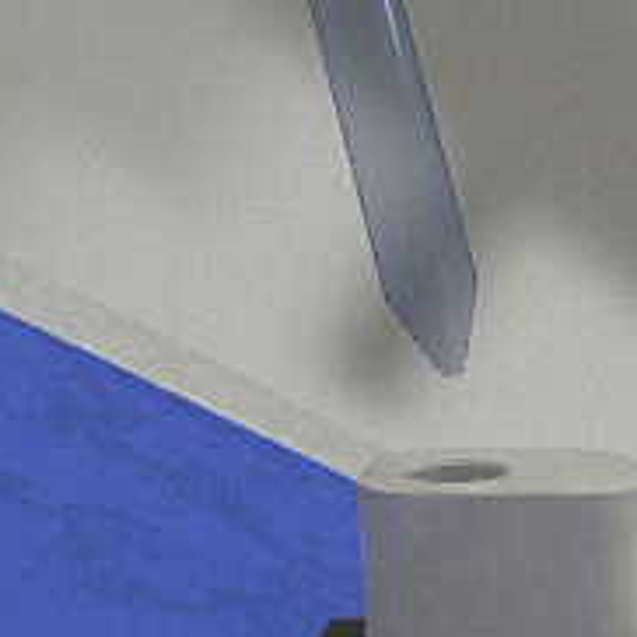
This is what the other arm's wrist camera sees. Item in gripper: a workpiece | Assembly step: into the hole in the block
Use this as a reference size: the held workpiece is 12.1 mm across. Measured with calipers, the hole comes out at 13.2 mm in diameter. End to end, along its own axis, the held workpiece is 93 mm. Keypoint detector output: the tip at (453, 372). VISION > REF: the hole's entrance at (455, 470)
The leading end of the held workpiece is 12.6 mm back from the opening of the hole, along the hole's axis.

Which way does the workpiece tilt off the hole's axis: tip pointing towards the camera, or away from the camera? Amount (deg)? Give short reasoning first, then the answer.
If it were straight, the workpiece would be seen about 83° from end-on
It's seen about 108° from end-on
Its tail end leans 108 - 83 = 25° away from the camera, so its tip points towards the camera
Answer: towards, 25°
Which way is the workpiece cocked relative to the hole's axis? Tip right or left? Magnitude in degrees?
right, 13°
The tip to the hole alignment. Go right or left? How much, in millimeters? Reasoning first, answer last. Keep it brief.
Tip at (453, 372), hole at (455, 470)
Gap along the axis ≈ 12.6 mm
Pushed straight in, it lands at (456, 470)
Its miss has a component of 0.7 px right
Scale that way ≈ 7.7 px/mm
Offset = 0.7 / 7.7 = 0.1 mm
Answer: left, 0.1 mm
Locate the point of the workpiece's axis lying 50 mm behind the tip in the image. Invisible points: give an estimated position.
(359, 14)
